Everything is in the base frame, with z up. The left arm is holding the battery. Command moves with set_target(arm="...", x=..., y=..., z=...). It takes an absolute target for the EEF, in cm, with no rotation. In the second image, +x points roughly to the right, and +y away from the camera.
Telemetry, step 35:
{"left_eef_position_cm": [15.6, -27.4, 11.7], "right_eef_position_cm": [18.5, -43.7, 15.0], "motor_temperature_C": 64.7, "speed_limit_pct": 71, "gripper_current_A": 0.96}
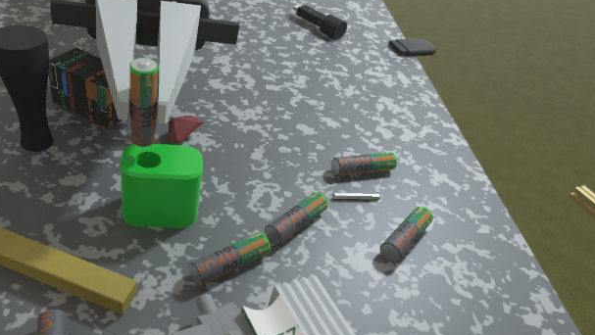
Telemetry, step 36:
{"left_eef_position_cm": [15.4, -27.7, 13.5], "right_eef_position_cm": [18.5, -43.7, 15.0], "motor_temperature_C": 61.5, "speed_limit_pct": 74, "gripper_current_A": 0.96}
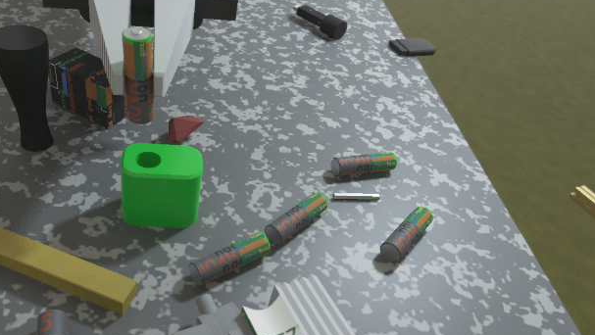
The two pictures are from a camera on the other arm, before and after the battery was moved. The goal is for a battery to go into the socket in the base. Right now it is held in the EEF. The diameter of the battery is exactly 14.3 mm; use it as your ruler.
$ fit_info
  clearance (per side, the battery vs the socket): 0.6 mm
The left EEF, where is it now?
[15.4, -27.7, 13.5]
